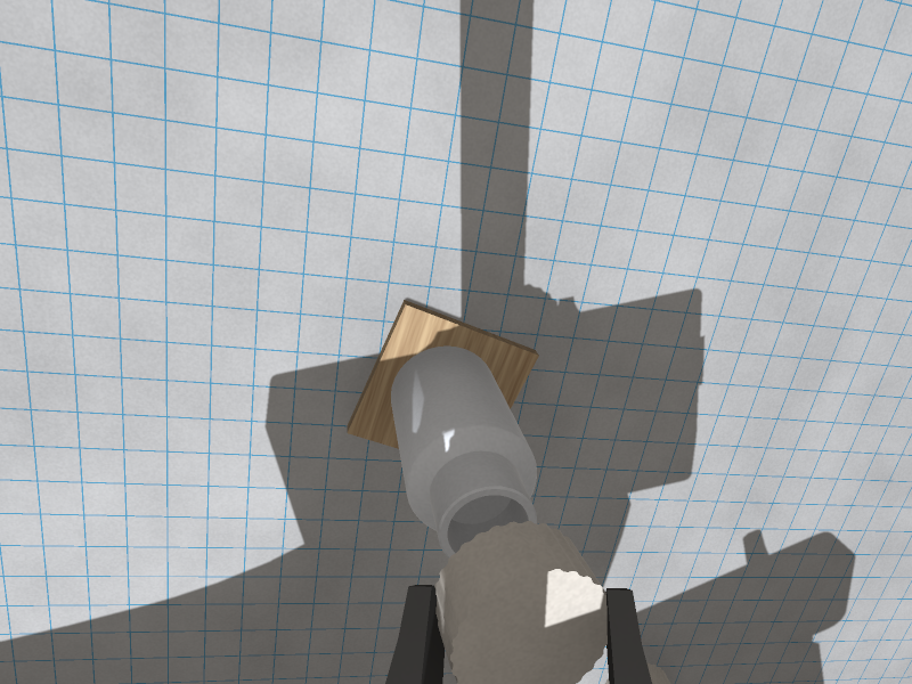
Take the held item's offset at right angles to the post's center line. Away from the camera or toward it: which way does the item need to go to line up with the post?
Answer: away
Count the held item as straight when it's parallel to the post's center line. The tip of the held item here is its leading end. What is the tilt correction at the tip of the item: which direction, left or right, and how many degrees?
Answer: Right, 5°
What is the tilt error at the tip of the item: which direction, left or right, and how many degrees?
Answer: Left, 5°
